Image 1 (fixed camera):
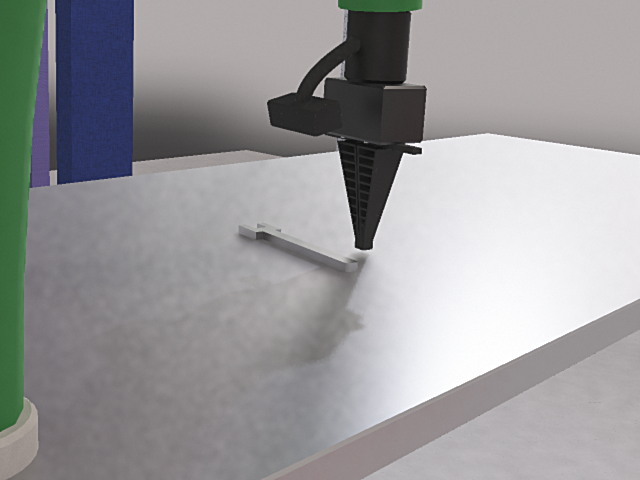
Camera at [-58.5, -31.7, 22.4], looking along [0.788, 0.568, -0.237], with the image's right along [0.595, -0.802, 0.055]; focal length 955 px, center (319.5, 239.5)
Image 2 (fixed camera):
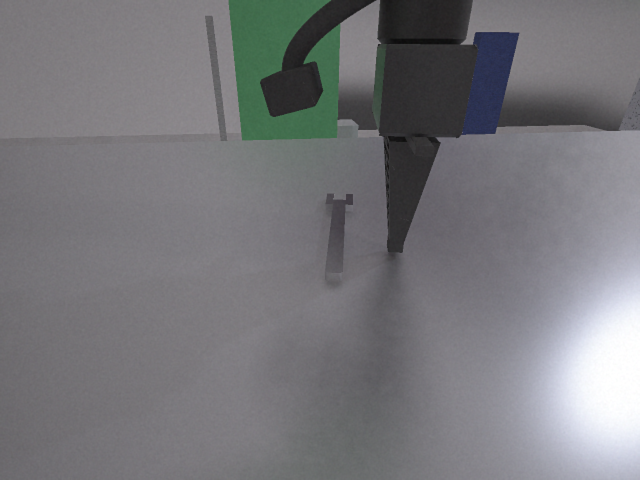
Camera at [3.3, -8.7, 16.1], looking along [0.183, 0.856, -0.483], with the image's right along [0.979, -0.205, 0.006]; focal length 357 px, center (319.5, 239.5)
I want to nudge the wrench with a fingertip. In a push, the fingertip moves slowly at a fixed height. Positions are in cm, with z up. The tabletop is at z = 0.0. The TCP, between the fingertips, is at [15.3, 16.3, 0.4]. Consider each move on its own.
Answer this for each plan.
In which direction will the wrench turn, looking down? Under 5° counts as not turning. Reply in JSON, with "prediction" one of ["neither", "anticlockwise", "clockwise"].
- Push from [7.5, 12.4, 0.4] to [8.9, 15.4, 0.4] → {"prediction": "neither"}
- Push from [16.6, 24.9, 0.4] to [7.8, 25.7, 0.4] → {"prediction": "anticlockwise"}
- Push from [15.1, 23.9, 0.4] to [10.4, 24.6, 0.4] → {"prediction": "anticlockwise"}
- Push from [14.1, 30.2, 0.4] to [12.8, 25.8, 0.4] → {"prediction": "neither"}
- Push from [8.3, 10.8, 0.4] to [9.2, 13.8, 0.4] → {"prediction": "neither"}
